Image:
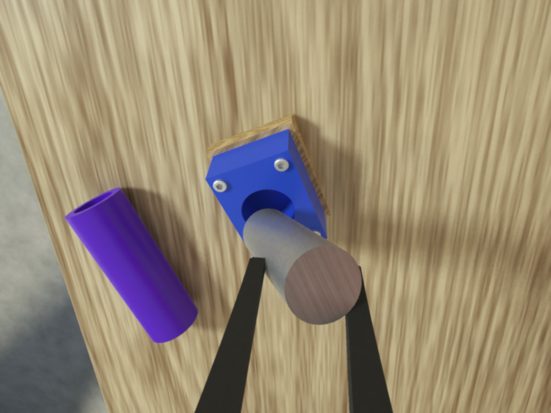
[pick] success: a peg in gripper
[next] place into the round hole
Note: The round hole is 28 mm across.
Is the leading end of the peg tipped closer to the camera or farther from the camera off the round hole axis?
Farther

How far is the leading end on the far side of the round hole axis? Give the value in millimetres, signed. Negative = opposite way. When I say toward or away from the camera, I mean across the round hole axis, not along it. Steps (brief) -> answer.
Leading end at (267, 233), round hole at (268, 211)
Gap along the axis ≈ 11.8 mm
Pushed straight in, it lands at (269, 218)
Its miss has a component of 6.8 px farther from the camera
Scale that way ≈ 1.52 px/mm
Offset = 6.8 / 1.52 = 4.5 mm
Final answer: 4.5

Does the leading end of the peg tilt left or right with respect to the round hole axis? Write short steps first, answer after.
Leading end at (267, 233)
50 mm back along its center line: (296, 260)
If it were straight, that would be at (261, 315)
The difference has a component of 29.9 px right
At about 2.59 px/mm, that's 29.9 / 2.59 = 11.5 mm
Its back end leans asin(11.5 / 50) = 13° that way, so its leading end points left
Final answer: Left
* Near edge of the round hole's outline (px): (270, 189)
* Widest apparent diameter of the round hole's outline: 54 px
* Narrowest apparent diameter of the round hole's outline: 43 px
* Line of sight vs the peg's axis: 17°
